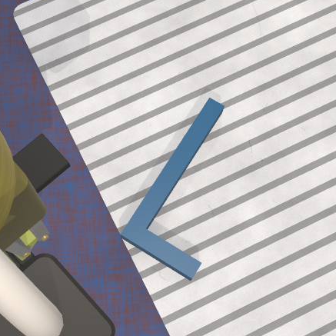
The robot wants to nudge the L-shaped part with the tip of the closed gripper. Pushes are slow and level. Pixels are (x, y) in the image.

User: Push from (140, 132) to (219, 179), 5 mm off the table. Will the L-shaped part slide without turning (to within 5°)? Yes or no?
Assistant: No
